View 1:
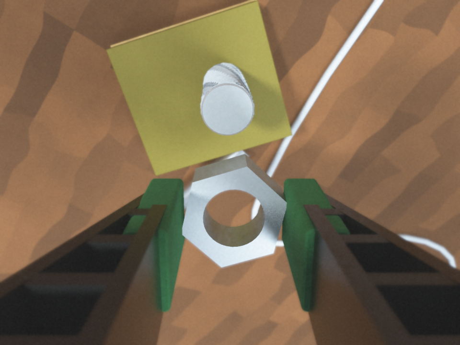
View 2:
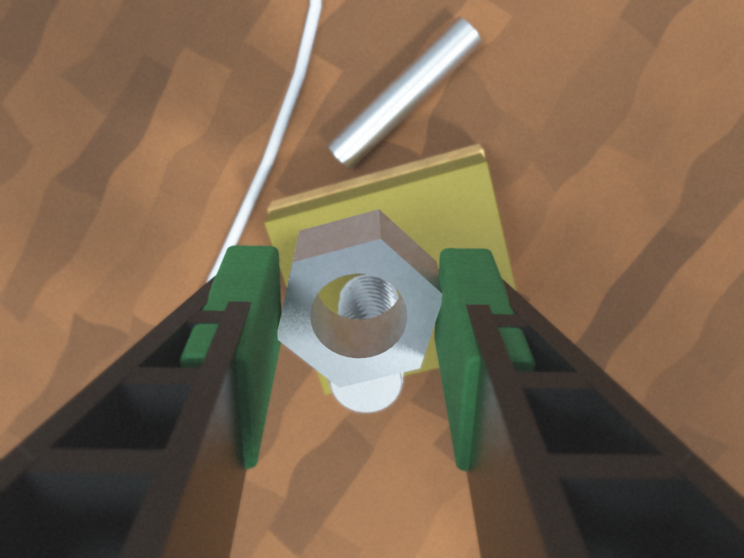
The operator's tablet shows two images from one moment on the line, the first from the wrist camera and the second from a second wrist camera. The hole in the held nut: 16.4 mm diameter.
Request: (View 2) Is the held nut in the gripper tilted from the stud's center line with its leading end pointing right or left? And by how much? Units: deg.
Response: 2° left
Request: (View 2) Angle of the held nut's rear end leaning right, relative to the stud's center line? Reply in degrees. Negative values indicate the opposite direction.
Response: 2
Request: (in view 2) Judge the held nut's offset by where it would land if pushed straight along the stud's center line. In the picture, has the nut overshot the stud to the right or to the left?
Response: It has overshot to the left.
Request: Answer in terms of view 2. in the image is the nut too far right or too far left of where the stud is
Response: too far left
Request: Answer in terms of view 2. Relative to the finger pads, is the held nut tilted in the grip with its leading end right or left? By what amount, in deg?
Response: 0°
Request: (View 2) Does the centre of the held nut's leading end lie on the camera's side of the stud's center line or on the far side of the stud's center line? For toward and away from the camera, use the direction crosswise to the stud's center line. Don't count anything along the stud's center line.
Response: camera's side
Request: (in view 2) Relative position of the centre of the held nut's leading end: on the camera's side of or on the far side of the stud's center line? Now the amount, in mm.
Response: 25.4 mm to the camera's side
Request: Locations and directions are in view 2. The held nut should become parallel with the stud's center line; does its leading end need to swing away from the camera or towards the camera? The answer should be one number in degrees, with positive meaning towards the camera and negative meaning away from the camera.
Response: -5
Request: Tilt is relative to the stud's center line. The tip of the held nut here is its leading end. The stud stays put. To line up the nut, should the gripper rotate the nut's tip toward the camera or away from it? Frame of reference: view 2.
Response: Rotate the tip 5° away from the camera.
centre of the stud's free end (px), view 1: (227, 110)
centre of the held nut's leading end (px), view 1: (233, 201)
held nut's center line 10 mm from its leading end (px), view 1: (233, 213)
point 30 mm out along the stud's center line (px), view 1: (231, 141)
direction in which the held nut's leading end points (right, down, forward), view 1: [0.00, -0.29, 0.96]
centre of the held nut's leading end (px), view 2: (359, 281)
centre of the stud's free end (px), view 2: (365, 382)
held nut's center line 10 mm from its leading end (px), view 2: (359, 307)
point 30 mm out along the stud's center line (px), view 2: (361, 470)
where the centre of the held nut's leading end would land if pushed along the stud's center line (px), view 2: (360, 267)
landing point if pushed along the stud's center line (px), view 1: (232, 191)
